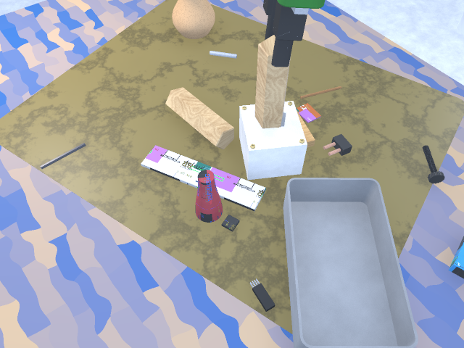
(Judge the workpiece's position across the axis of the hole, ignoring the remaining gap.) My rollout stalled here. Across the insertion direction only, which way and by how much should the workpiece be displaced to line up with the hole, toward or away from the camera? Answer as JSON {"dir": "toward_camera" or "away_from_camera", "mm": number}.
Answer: {"dir": "away_from_camera", "mm": 12}

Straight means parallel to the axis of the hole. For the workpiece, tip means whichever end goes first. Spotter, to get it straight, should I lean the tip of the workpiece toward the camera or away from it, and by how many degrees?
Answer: Toward the camera, 3°

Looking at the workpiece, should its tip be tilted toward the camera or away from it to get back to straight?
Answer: toward

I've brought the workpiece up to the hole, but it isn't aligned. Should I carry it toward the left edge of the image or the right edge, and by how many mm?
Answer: The right edge, 4 mm

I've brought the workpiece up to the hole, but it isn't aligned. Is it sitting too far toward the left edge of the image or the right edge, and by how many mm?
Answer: The left edge, 4 mm
